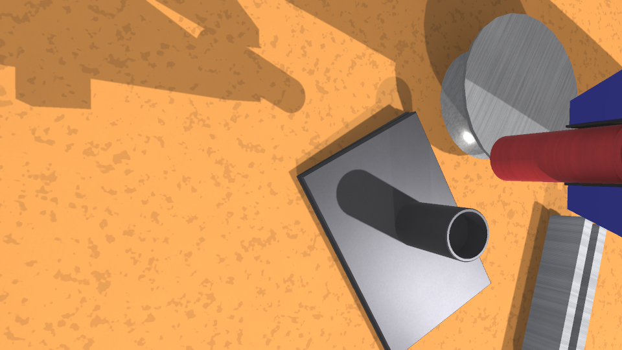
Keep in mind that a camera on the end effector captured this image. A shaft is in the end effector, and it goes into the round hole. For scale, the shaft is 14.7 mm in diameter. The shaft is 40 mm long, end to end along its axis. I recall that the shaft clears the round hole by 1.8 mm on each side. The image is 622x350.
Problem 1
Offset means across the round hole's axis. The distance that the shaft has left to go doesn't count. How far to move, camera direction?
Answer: 6.5 mm away from the camera.
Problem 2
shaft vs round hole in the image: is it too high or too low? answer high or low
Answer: high
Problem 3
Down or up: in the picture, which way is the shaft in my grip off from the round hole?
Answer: up
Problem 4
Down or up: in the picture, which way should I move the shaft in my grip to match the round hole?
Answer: down
